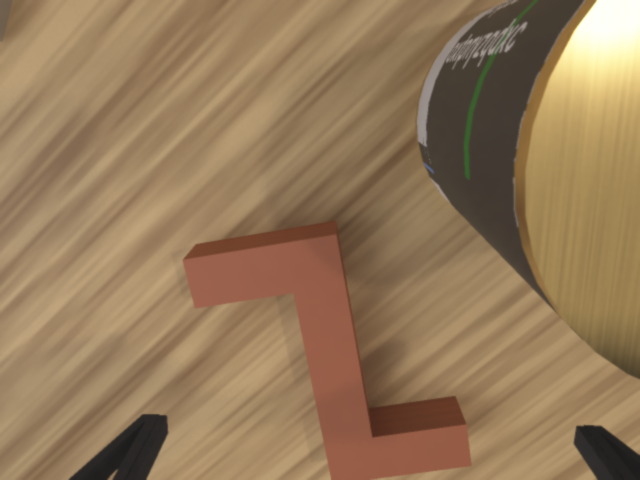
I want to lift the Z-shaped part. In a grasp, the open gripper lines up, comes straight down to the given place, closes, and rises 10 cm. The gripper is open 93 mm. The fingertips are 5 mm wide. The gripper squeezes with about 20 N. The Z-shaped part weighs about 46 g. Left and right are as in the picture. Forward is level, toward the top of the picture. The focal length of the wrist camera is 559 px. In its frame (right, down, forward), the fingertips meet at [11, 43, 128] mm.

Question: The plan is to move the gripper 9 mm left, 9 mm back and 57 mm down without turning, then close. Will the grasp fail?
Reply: Yes

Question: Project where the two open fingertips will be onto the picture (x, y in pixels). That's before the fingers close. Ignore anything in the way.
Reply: [191, 348] and [471, 354]

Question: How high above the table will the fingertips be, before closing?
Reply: 21 mm

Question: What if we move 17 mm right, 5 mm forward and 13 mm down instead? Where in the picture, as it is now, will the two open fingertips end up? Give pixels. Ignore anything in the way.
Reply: [251, 375] and [625, 384]

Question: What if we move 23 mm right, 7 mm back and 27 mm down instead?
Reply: [278, 389] and [613, 397]

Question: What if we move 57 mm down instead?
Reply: [217, 322] and [501, 328]
